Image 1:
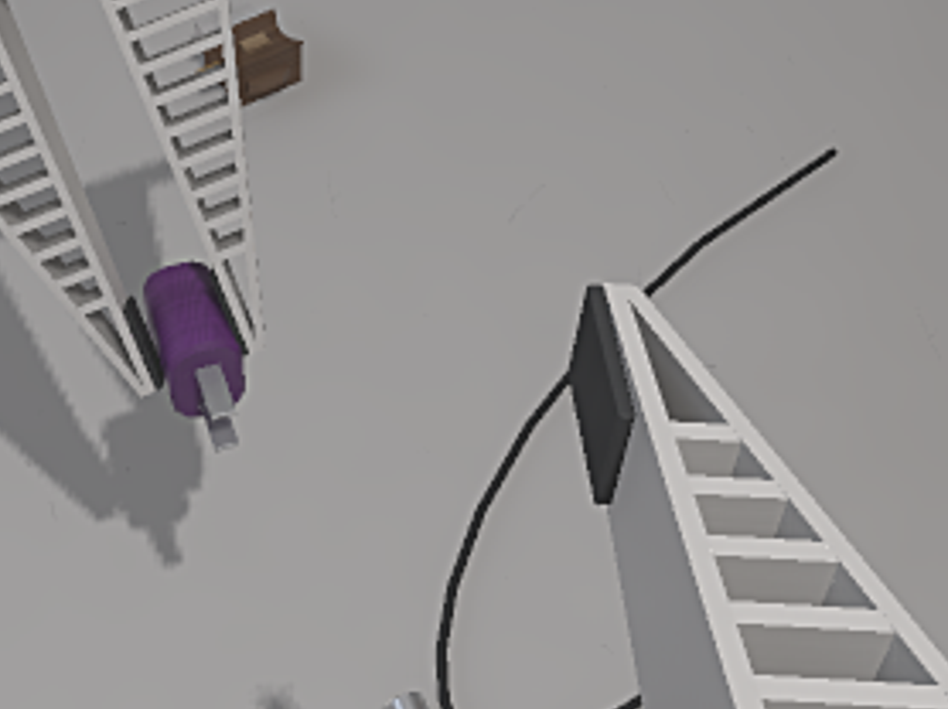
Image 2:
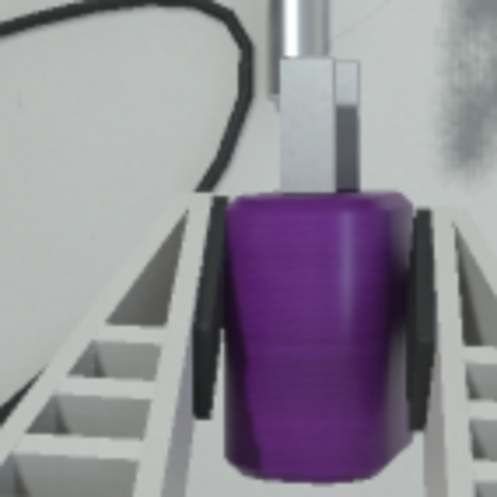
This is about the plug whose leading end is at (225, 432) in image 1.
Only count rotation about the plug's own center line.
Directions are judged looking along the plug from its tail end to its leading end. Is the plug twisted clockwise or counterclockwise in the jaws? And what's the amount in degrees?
14.9° counterclockwise

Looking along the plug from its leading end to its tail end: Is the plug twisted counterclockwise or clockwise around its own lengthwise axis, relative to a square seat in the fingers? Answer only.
Clockwise
